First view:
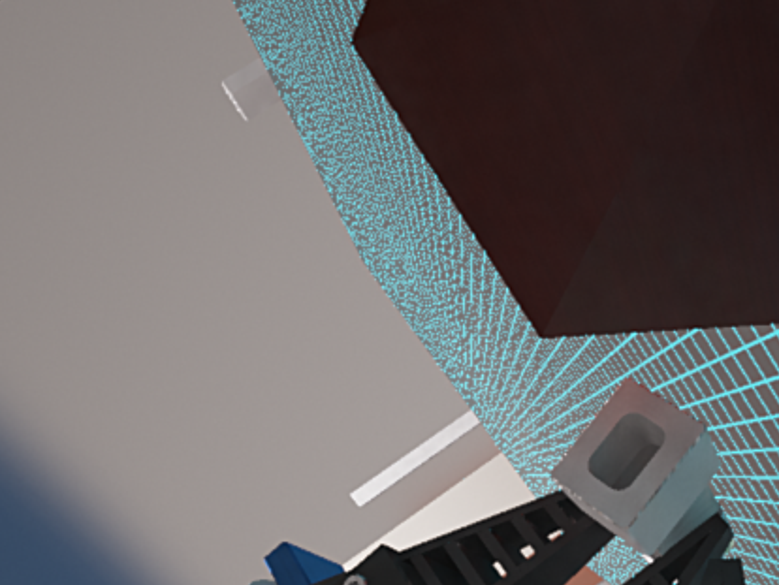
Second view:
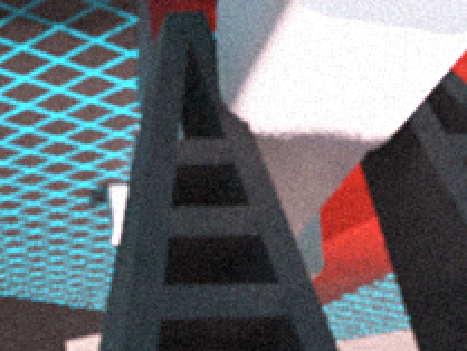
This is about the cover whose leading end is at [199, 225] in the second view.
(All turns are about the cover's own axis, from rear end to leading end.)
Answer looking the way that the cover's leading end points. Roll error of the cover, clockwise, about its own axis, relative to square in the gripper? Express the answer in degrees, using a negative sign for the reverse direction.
+13

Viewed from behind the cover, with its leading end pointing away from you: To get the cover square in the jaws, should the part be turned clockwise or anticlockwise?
anticlockwise

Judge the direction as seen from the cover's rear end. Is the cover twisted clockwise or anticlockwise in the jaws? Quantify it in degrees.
clockwise, 13°

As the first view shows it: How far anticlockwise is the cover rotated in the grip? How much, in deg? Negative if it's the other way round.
+13
